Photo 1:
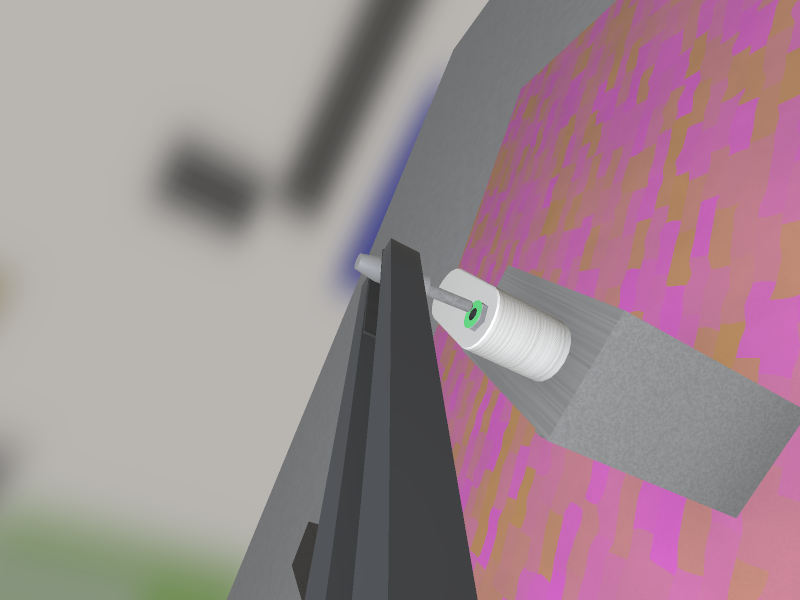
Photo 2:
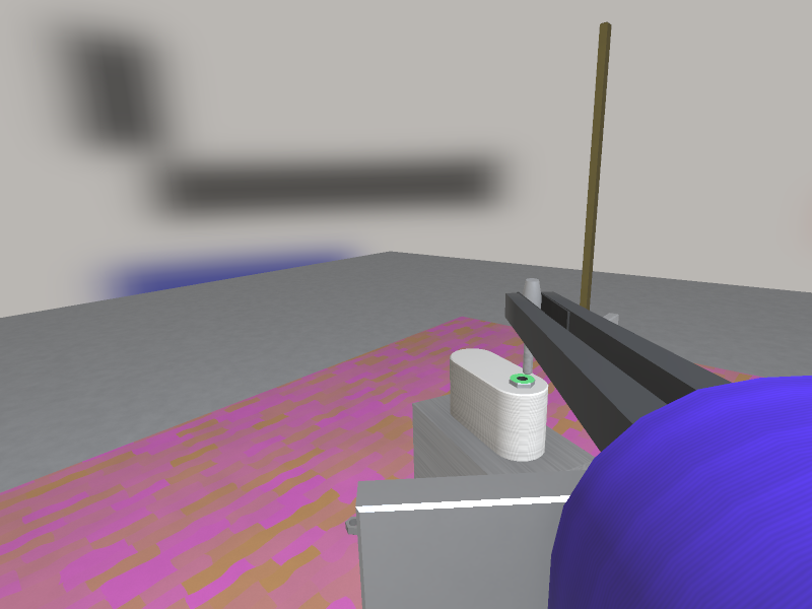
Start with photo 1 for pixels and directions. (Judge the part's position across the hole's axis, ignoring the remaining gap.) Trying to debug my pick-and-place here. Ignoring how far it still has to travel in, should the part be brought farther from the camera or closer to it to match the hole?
Farther

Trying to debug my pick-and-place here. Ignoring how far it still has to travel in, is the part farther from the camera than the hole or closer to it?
Closer

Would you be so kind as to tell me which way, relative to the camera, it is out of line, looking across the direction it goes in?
Toward the camera

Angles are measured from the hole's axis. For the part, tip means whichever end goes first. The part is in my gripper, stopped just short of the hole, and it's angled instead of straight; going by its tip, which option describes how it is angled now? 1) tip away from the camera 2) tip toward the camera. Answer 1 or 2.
1

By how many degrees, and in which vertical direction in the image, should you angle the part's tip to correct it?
3° down

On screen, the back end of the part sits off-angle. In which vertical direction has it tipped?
Down

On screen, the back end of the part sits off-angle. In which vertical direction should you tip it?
Up

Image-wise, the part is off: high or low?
High

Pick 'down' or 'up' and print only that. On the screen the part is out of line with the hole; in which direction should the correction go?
down

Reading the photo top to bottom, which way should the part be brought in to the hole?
Toward the bottom
